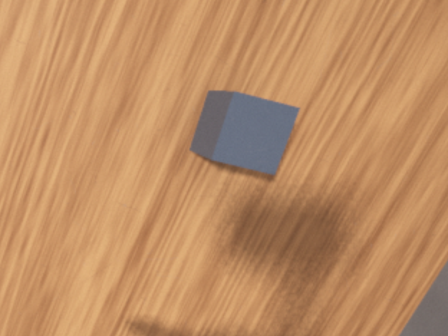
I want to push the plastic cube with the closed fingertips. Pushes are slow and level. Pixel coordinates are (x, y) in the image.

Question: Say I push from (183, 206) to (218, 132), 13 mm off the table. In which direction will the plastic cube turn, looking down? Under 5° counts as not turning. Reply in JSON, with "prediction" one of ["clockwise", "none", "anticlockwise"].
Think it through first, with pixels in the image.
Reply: In the image, it goes mostly up.
The center of mass is at (239, 130).
The push's line passes left of the center of mass.
Pushing up, left of the center of mass, turns it clockwise.
Answer: {"prediction": "clockwise"}
